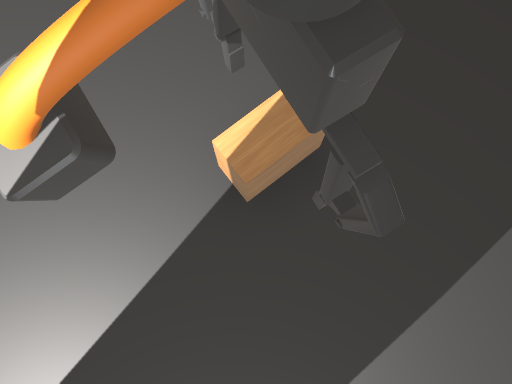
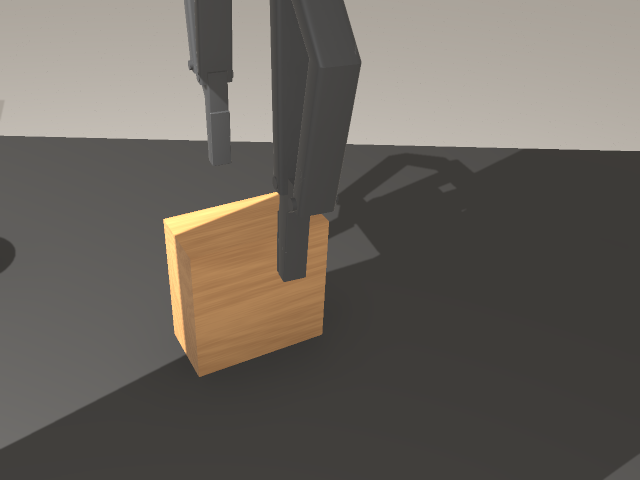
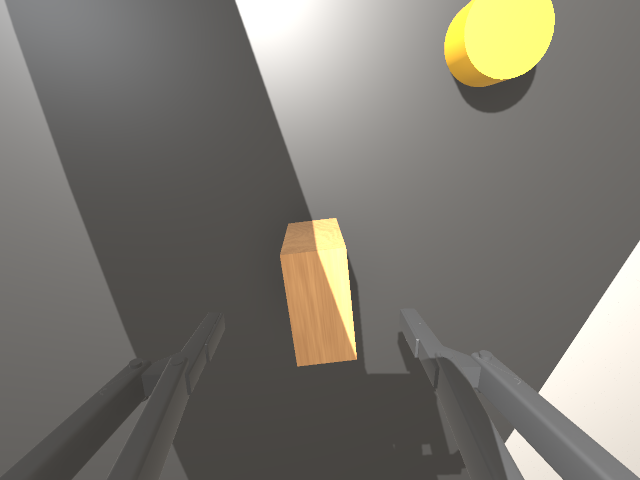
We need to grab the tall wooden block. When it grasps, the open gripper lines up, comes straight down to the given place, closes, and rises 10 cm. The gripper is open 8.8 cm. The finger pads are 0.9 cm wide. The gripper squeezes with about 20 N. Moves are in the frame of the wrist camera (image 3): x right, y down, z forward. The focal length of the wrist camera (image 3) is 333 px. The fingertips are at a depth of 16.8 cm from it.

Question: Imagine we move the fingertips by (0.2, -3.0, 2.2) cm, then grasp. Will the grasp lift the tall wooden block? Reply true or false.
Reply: true

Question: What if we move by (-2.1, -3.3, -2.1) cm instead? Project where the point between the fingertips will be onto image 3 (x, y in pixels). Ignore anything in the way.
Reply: (264, 256)

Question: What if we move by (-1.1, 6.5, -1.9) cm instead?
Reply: (286, 473)
